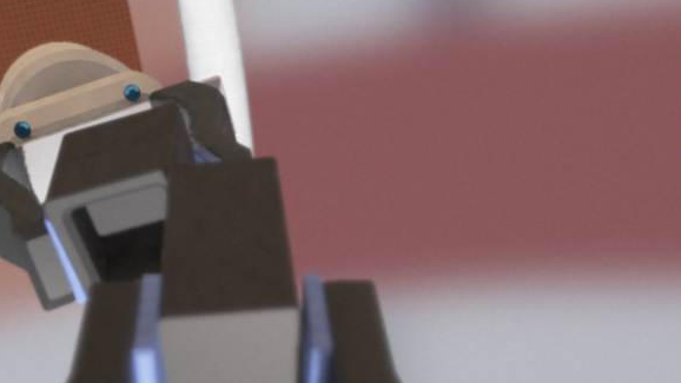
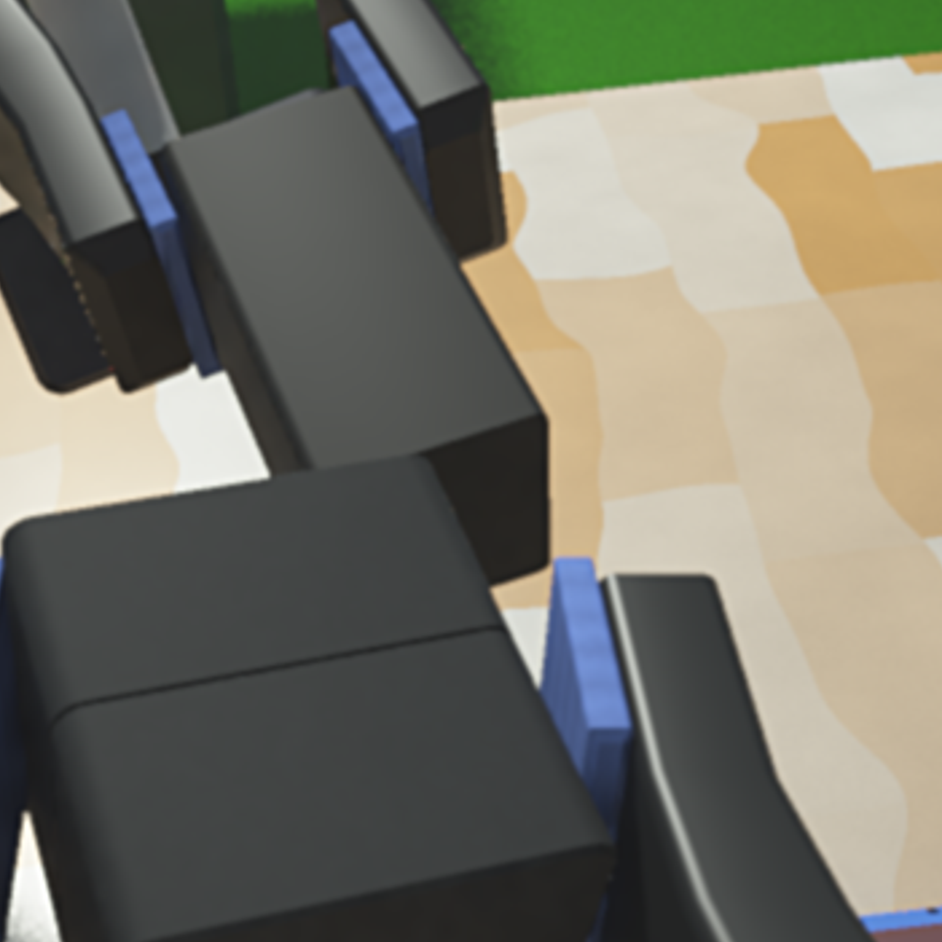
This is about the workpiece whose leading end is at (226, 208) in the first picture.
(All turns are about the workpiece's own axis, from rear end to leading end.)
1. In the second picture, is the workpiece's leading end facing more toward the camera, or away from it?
Toward

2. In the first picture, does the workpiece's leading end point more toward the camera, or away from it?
Away
